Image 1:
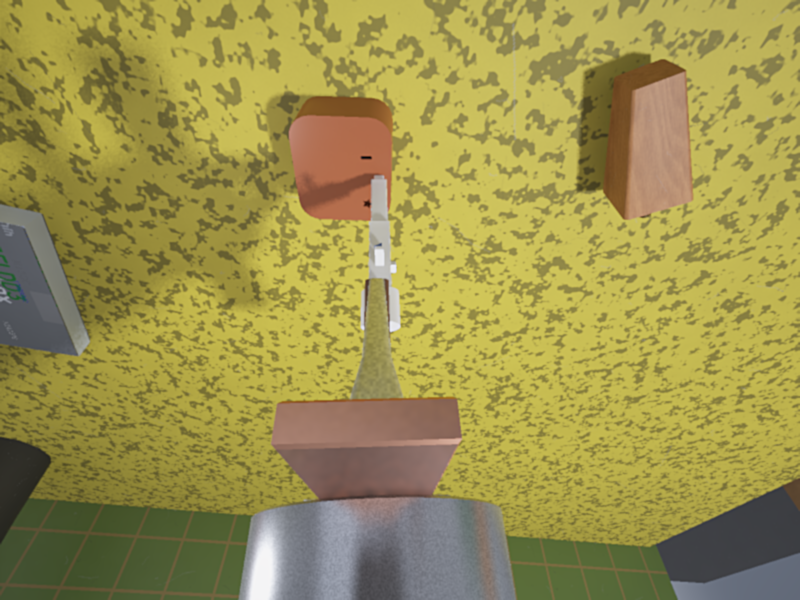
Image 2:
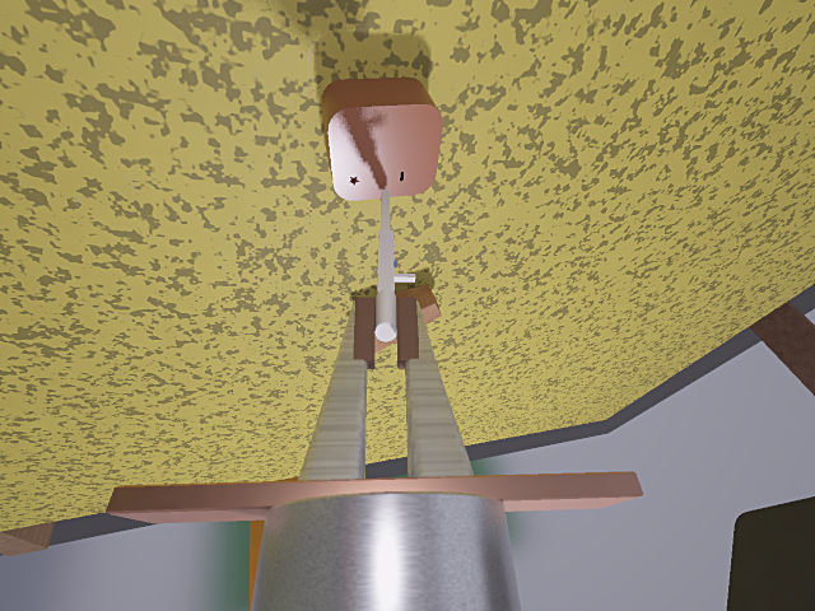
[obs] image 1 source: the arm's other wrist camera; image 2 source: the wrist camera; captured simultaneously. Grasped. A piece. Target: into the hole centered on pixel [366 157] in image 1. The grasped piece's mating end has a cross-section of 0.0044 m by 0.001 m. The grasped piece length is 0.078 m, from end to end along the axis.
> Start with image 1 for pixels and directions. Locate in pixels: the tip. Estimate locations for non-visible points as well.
(379, 176)
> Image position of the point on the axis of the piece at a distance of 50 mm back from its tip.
(379, 262)
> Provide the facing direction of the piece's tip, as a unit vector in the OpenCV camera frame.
[-0.04, -0.82, 0.57]
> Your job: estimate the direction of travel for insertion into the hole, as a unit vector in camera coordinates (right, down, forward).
[0.01, -0.69, 0.73]
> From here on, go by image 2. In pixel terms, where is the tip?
(385, 189)
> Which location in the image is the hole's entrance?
(401, 176)
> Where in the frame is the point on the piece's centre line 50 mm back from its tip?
(385, 271)
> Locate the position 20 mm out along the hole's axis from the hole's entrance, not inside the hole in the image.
(412, 203)
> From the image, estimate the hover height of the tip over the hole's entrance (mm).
1 mm
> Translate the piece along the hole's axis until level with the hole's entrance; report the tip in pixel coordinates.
(385, 188)
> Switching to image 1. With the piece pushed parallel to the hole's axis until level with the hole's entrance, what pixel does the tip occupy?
(379, 175)
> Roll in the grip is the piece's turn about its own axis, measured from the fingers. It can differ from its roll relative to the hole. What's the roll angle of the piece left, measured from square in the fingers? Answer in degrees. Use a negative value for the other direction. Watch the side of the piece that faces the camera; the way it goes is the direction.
0
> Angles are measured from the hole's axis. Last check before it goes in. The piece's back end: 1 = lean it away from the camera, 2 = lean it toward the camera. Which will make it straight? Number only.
2
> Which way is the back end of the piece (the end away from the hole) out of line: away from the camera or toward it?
Away from the camera
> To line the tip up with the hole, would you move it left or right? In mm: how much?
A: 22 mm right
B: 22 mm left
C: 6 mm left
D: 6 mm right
C
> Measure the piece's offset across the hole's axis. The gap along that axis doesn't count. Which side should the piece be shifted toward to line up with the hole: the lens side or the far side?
the lens side
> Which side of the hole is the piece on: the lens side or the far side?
the far side
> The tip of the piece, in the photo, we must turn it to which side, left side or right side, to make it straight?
right
